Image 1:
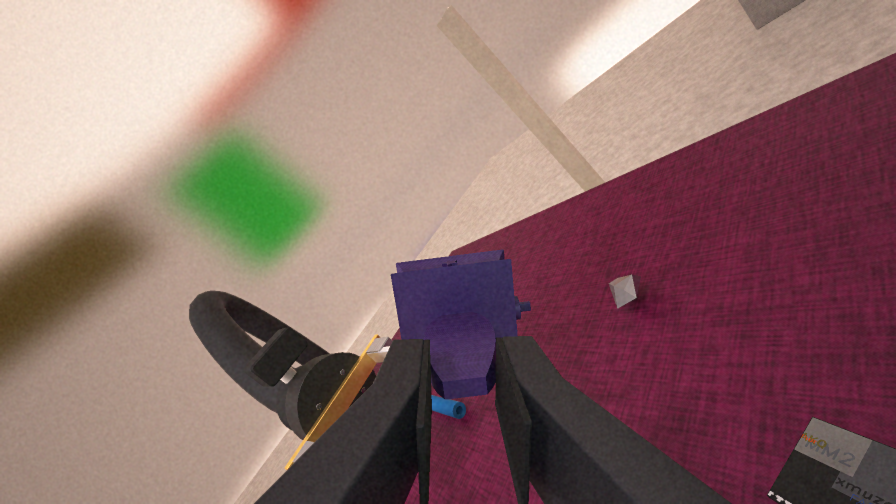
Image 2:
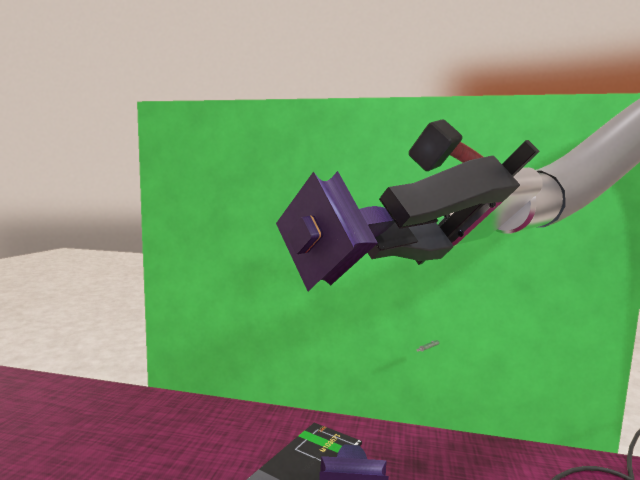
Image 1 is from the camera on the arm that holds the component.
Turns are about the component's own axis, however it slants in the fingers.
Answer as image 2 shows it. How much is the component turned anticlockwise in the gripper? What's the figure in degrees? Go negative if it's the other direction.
-6

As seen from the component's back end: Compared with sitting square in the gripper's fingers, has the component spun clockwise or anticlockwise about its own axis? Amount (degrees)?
Anticlockwise, 6°

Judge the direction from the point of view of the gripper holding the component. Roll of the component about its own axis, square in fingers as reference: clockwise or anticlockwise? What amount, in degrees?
Anticlockwise, 6°
